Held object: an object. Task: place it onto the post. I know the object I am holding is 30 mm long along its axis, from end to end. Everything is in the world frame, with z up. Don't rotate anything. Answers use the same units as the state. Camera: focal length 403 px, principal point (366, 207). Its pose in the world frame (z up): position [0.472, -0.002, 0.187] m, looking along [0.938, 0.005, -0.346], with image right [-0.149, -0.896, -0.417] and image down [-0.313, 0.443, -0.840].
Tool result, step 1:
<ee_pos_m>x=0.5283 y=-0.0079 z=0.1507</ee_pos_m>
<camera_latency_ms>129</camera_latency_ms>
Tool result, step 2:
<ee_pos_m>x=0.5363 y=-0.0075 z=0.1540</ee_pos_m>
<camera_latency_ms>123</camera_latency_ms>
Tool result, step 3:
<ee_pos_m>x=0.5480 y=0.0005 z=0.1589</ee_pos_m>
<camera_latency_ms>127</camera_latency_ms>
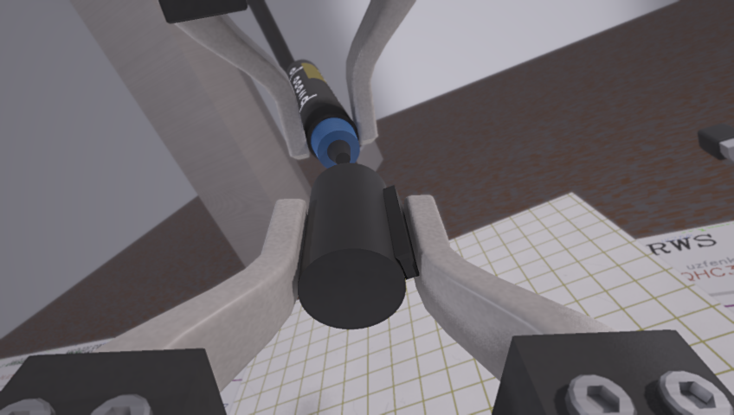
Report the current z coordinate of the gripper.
0.1589 m

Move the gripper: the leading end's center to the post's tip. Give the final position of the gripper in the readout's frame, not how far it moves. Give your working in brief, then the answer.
Now at x=0.5480 y=0.0005 z=0.1589
Move by x=0.0148 y=-0.0024 z=0.0050
x: 0.5480 + 0.0148 = 0.5628
y: 0.0005 - 0.0024 = -0.0019
z: 0.1589 + 0.0050 = 0.1639
Final answer: x=0.5628 y=-0.0019 z=0.1639
